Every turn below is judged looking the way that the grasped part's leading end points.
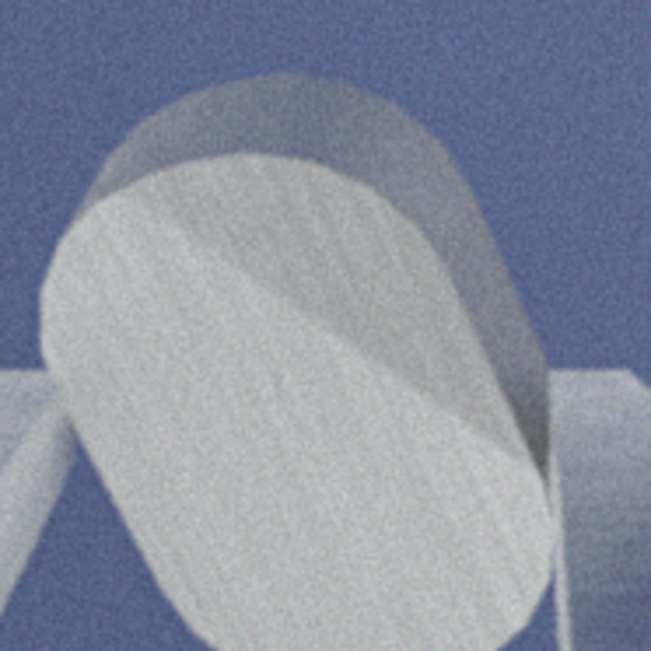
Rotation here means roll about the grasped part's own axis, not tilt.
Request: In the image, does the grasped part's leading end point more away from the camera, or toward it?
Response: Away
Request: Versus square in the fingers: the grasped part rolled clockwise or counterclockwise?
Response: Counterclockwise
